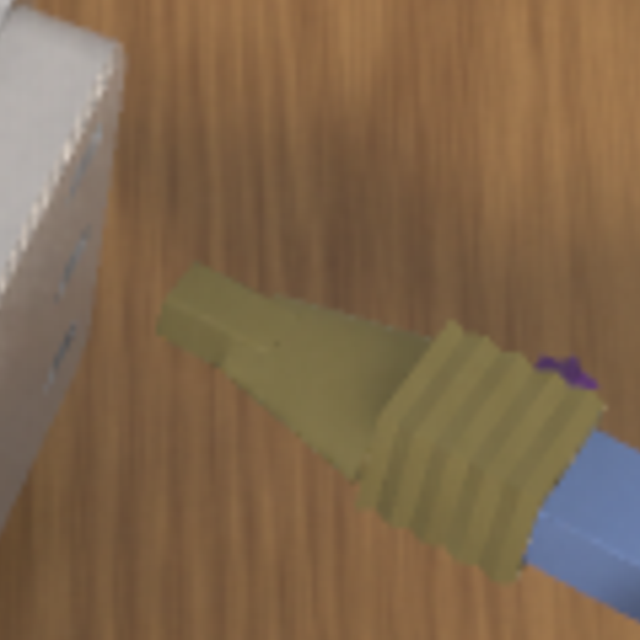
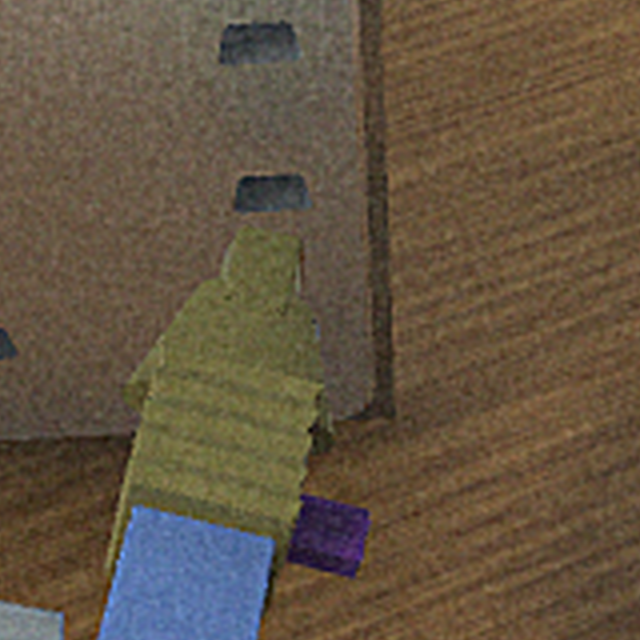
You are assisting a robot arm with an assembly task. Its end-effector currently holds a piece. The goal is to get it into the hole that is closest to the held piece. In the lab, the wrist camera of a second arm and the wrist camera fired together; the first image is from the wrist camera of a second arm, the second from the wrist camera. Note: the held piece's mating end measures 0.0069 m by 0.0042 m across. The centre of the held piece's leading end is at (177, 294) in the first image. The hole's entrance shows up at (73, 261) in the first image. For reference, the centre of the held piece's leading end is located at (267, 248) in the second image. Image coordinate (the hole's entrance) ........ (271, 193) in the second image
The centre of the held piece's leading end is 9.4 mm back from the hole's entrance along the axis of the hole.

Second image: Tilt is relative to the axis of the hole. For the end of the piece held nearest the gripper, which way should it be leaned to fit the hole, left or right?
right
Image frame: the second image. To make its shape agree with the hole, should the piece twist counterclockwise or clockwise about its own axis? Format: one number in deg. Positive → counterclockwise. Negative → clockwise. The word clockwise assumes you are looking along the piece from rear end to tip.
14
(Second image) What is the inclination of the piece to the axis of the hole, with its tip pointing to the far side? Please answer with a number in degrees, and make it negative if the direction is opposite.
5
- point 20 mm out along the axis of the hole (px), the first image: (295, 350)
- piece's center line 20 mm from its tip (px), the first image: (390, 406)
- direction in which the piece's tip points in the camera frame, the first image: [-0.84, -0.43, 0.33]
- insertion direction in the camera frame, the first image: [-0.92, -0.36, 0.17]
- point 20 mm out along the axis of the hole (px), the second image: (277, 356)
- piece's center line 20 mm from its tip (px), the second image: (230, 407)
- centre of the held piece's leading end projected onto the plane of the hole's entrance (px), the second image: (265, 175)
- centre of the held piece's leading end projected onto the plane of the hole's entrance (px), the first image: (72, 253)
